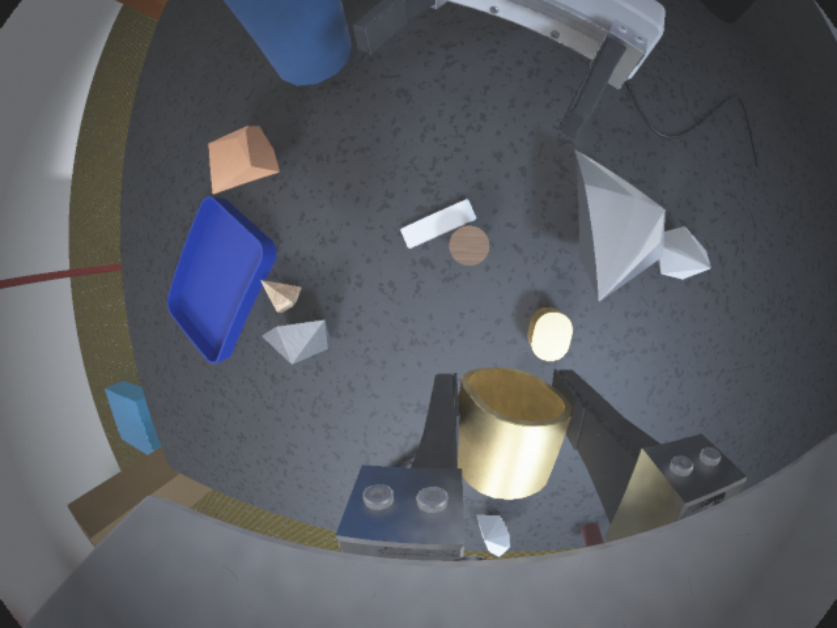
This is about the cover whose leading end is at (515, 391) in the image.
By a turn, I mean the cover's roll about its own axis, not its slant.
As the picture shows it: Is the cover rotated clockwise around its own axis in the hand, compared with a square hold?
no
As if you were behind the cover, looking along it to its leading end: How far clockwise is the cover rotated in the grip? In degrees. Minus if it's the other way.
18.9
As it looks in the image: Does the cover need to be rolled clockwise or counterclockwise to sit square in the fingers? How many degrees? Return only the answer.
clockwise, 18.9°
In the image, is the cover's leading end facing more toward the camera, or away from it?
toward
